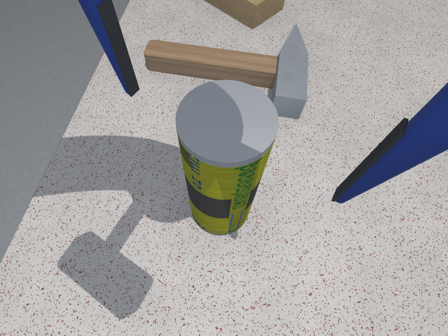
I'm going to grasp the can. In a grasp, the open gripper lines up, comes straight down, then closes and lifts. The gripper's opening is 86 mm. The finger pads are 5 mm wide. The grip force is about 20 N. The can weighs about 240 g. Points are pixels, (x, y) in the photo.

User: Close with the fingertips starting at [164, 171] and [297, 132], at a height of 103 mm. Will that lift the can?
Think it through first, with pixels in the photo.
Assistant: Way in: clear.
The fingers overlap it by 31 mm from their tips.
Width at the pads: 53 mm
Once gripped, the pads press on it about 5° from head-on.
Weight: about 240 g
Center of mass: [222, 174], 4 mm horizontally from the middle of where it's gripped
The pads can hold that.
Answer: Yes
